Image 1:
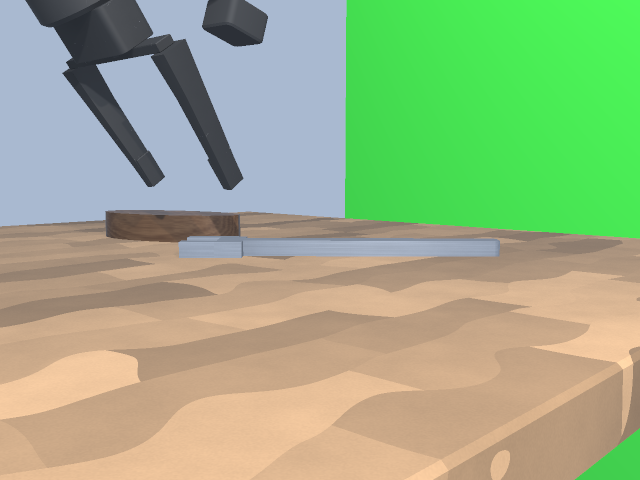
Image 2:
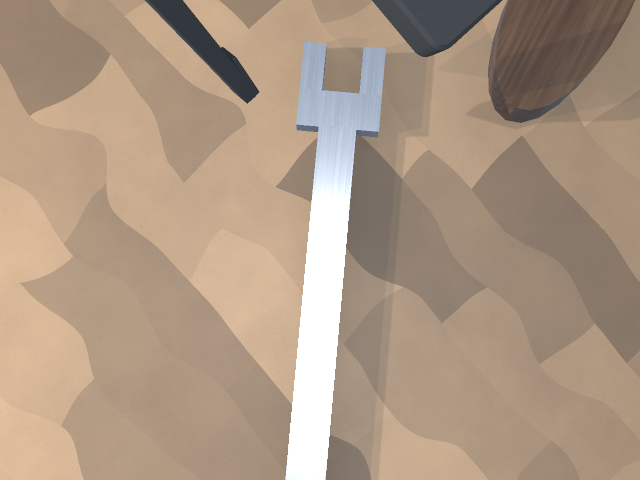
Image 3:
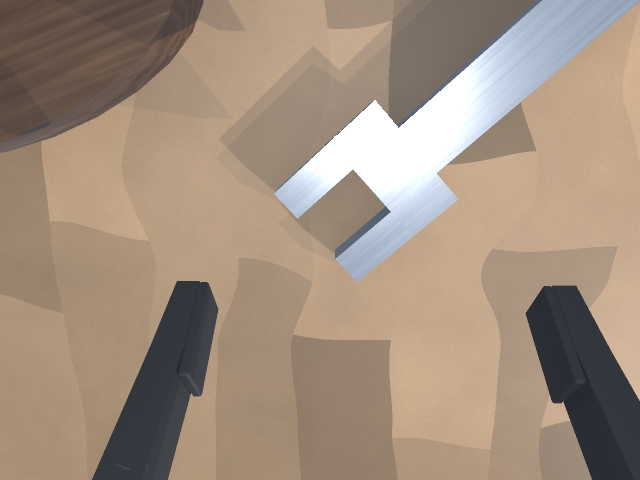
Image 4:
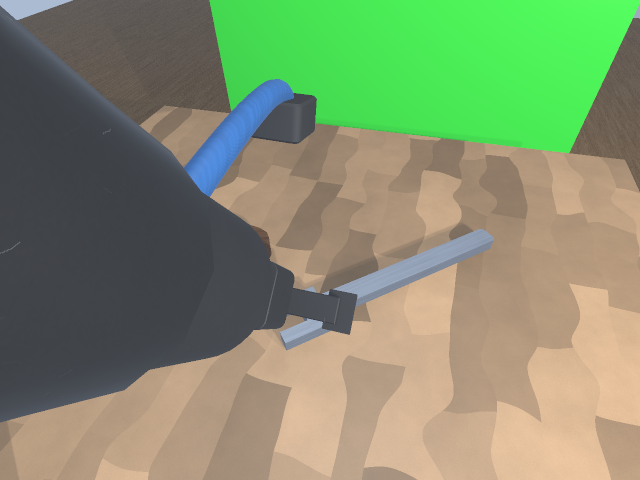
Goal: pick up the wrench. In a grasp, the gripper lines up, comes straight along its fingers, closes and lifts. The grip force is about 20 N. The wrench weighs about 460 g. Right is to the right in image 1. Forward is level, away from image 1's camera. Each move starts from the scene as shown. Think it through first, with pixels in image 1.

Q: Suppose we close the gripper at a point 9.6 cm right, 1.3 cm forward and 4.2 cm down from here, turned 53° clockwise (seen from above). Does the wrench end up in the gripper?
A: Open fingertips: (320, 245) and (330, 234)
Their height above the table: 1.1 cm
Way in: clear.
The fingers overlap it by 0.5 cm from their tips.
Width at the pads: 1.9 cm
Once gripped, the pads press on it about 10° from head-on.
Weight: about 460 g
Center of mass: (326, 246)
The pads can hold that.
Answer: Yes

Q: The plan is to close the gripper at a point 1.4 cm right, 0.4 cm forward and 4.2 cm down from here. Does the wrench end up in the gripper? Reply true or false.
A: Open fingertips: (180, 236) and (251, 245)
Their height above the table: 1.1 cm
Way in: clear.
The fingers overlap it by 0.5 cm from their tips.
They meet a corner or a slope.
That's too steep for friction to hold.
Answer: false
